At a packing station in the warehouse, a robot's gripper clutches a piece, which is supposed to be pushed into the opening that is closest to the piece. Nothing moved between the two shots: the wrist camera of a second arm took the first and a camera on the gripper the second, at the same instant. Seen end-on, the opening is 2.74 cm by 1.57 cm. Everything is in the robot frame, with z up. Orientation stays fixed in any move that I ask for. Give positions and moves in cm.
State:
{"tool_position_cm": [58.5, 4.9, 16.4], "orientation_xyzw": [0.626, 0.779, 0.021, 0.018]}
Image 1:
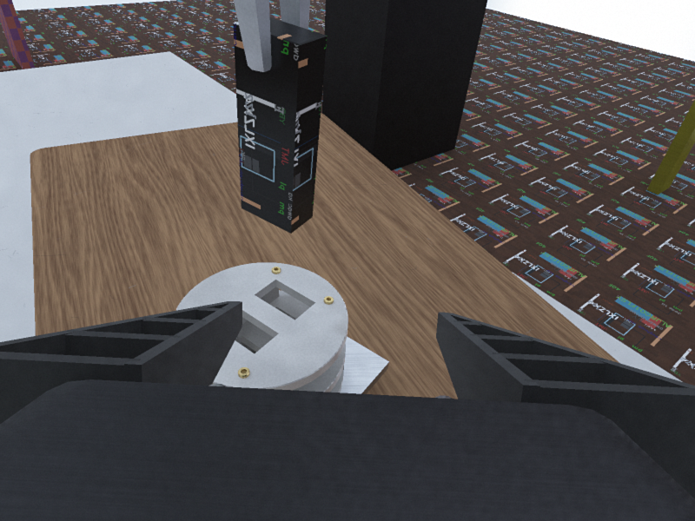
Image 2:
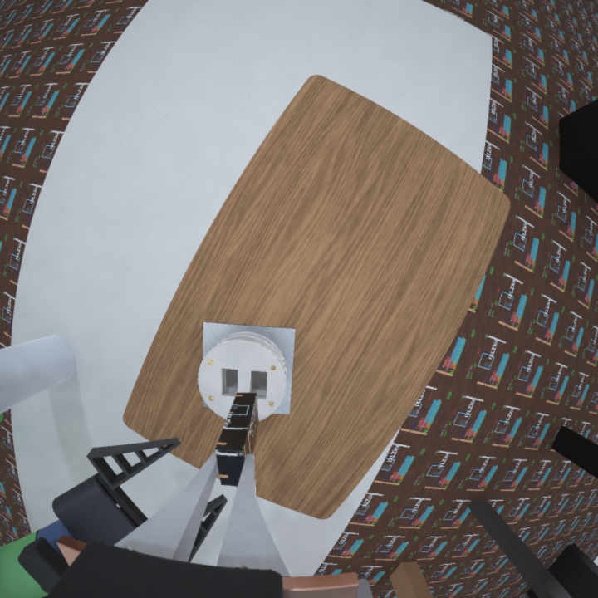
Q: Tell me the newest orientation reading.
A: [0.626, 0.779, 0.021, 0.018]
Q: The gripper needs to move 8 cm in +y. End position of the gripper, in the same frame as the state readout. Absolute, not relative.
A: [58.5, 12.9, 16.4]
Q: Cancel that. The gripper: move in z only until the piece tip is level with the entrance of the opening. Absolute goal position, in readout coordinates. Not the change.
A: [58.5, 4.9, 11.1]
